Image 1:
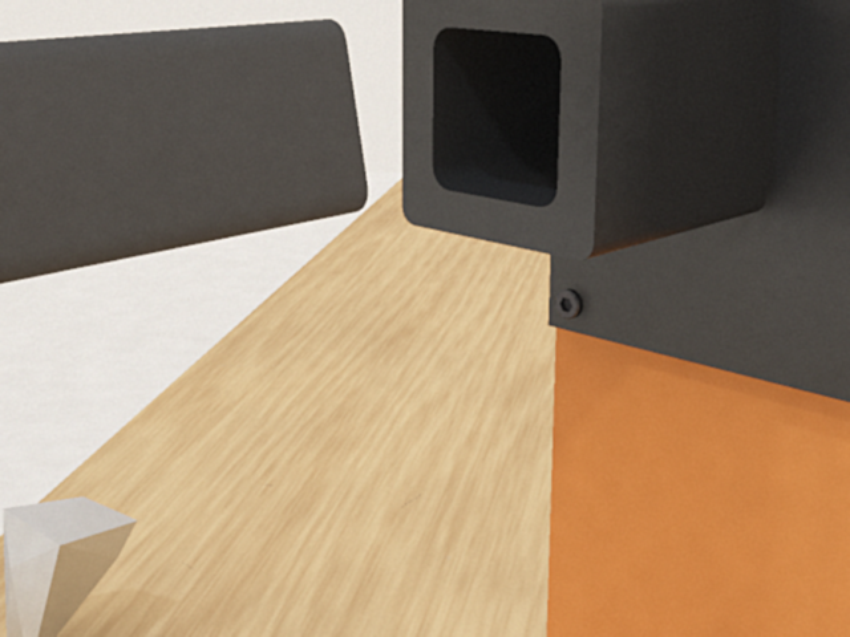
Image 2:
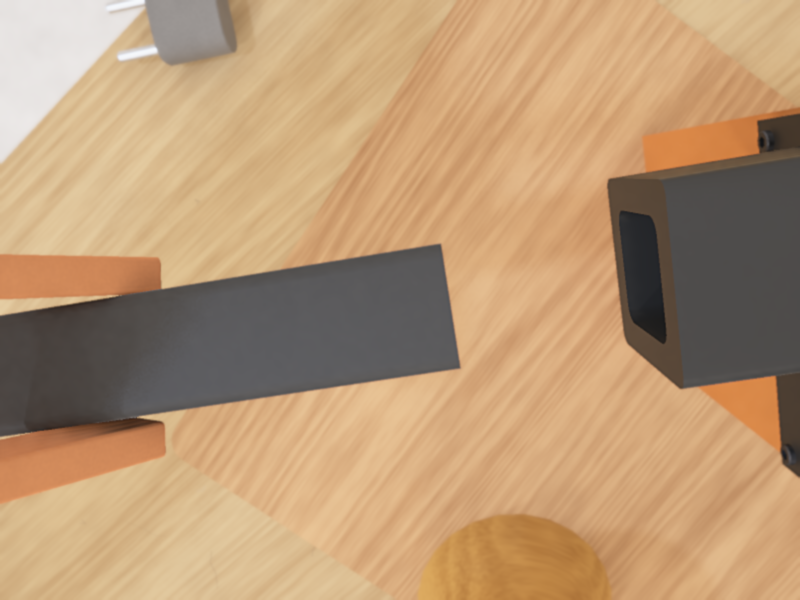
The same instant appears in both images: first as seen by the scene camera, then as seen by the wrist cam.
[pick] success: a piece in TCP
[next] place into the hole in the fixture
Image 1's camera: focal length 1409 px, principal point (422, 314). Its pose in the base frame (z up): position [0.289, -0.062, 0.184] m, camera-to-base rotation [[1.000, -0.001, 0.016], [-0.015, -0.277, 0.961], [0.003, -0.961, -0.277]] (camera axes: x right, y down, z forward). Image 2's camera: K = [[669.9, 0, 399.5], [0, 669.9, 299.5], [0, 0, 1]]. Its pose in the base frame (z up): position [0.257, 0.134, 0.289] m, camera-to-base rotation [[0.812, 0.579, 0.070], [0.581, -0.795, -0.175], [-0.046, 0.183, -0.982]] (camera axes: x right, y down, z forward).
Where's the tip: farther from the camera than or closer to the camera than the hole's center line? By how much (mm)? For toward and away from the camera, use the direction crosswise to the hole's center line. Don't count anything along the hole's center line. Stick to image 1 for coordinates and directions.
closer, 1 mm
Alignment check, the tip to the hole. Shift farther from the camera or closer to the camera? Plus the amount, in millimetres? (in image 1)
farther, 1 mm
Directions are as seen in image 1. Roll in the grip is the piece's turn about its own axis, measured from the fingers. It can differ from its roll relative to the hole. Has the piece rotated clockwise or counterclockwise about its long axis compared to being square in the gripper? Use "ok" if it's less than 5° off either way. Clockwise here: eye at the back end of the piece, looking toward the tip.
ok
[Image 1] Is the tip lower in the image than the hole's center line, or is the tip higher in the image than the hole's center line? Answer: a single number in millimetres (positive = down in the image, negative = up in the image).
-3
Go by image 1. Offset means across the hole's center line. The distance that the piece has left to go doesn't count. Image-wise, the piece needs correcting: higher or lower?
Lower
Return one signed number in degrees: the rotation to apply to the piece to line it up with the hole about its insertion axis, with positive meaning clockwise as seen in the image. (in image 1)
11.5
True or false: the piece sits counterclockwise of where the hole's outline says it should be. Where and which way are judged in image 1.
True.
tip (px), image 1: (294, 123)
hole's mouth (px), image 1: (493, 116)
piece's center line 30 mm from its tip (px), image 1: (90, 151)
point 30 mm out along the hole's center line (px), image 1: (342, 138)
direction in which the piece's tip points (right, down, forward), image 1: [0.69, -0.20, 0.69]
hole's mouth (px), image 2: (640, 273)
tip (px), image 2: (451, 306)
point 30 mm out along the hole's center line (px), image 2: (490, 297)
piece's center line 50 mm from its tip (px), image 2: (208, 343)
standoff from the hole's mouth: 38 mm
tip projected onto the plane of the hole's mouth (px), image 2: (645, 275)
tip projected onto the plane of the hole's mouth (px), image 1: (493, 96)
